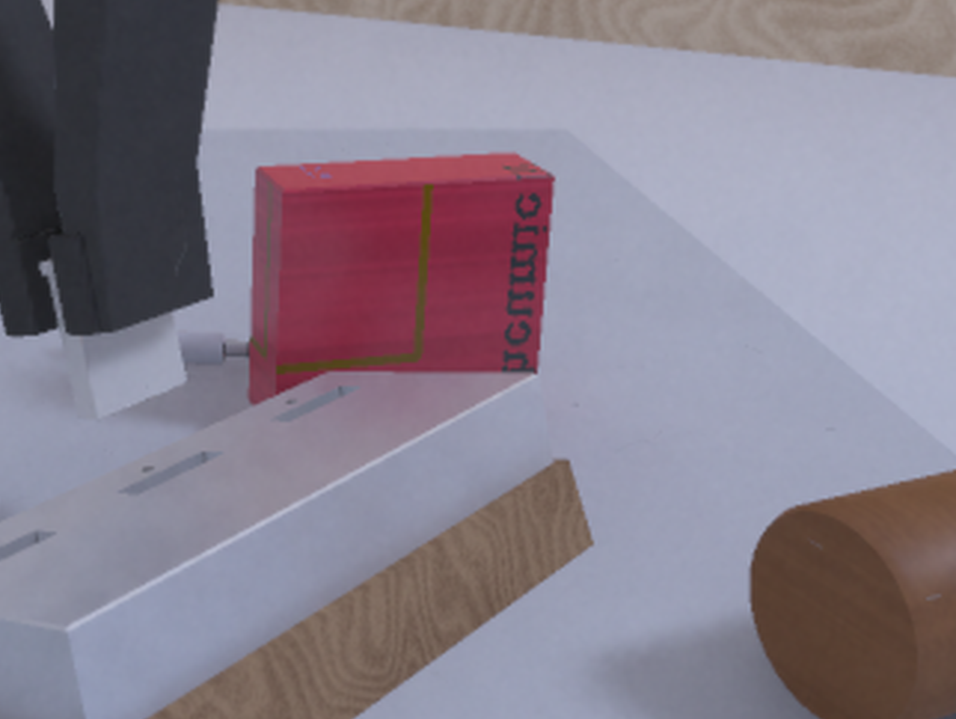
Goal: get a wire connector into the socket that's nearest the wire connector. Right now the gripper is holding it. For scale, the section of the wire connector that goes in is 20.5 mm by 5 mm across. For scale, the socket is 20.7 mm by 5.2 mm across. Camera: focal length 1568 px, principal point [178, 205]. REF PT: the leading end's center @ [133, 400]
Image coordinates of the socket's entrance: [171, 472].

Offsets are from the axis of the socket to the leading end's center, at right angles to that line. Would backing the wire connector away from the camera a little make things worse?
Yes
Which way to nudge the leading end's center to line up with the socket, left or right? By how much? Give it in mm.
right, 3.7 mm
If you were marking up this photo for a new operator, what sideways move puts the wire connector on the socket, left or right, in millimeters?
Right, 3.7 mm
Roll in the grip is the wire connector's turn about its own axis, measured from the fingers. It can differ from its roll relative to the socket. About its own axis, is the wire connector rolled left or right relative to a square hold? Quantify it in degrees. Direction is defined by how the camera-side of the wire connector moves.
left, 2 degrees
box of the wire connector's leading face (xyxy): [77, 381, 188, 421]
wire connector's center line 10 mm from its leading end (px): [121, 341]
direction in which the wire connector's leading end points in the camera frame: [0.20, 0.97, 0.12]
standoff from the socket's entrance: 11.1 mm
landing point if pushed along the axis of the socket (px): [146, 465]
